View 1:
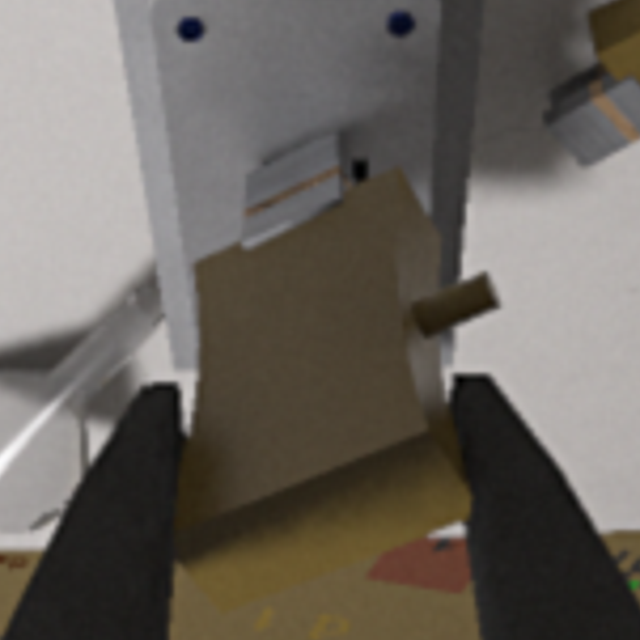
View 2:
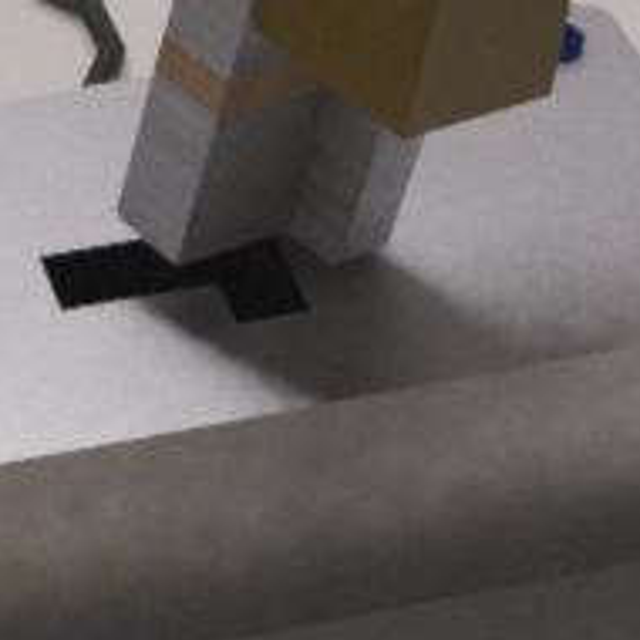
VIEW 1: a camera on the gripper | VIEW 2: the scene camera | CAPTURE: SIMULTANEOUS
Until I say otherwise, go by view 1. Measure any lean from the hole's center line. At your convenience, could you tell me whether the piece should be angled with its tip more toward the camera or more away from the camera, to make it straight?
Toward
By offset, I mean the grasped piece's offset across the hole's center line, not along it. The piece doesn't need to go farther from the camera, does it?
Yes, it does.
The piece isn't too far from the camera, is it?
No, it isn't.
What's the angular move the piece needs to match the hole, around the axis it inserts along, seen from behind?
27 degrees clockwise
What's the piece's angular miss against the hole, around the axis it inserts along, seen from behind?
27 degrees counterclockwise
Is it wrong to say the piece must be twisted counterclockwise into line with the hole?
Yes
